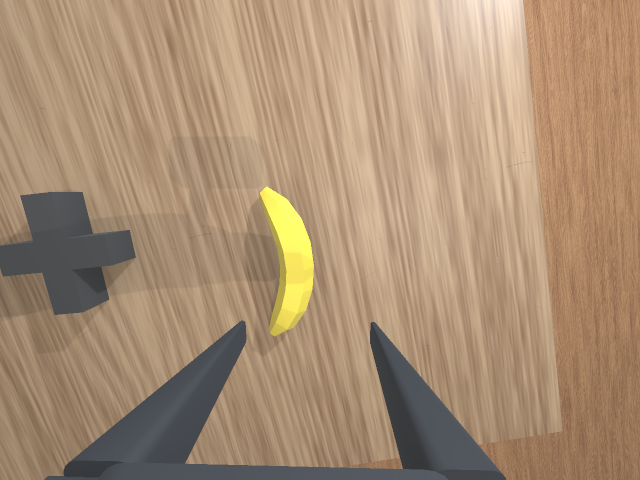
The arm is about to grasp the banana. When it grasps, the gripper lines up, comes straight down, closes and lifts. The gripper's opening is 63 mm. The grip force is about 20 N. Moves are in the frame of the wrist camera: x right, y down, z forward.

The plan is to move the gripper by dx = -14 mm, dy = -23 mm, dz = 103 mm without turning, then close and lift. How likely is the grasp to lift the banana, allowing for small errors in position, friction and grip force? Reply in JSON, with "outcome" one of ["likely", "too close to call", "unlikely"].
{"outcome": "likely"}

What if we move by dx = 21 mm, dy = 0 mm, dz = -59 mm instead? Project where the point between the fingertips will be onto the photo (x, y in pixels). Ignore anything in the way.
[371, 400]

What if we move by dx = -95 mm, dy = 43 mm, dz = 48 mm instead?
[171, 371]

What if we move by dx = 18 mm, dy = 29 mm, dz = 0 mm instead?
[343, 388]

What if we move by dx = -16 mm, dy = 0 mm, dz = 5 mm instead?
[278, 328]
